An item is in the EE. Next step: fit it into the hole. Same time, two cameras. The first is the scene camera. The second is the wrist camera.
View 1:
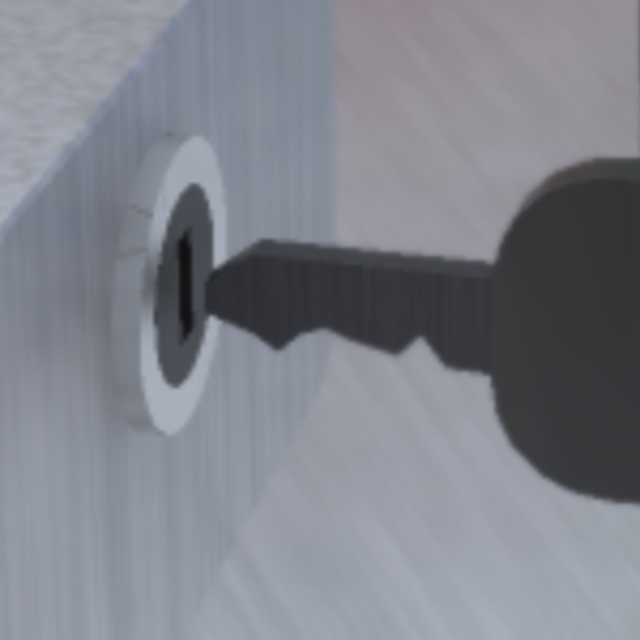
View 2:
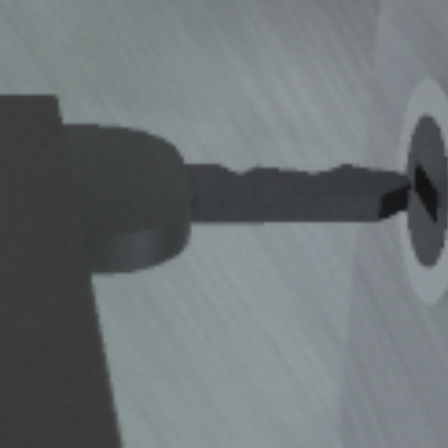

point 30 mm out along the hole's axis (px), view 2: (61, 195)
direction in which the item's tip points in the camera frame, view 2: [1.00, -0.01, 0.02]
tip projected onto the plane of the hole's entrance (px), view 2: (426, 190)
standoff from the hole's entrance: 0.16 cm
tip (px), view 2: (406, 191)
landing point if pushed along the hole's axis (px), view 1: (184, 288)
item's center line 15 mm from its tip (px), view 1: (447, 315)
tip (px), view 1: (210, 290)
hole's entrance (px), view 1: (184, 285)
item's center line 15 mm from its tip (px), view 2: (224, 192)
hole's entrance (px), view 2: (426, 191)
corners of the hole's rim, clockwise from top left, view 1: (189, 224), (192, 327), (180, 346), (176, 242)

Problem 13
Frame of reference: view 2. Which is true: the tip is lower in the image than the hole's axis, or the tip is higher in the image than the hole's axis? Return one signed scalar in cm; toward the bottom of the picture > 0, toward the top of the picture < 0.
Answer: -0.01
